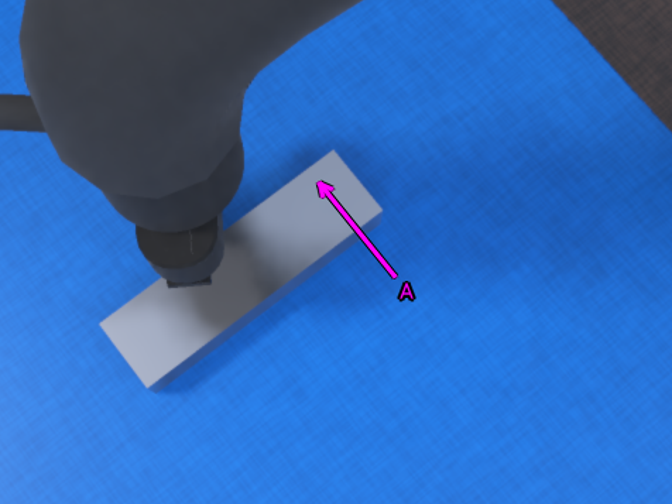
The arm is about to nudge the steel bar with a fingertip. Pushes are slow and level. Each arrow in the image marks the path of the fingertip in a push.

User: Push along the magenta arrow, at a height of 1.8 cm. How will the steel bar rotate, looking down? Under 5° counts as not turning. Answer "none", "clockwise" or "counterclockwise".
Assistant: counterclockwise
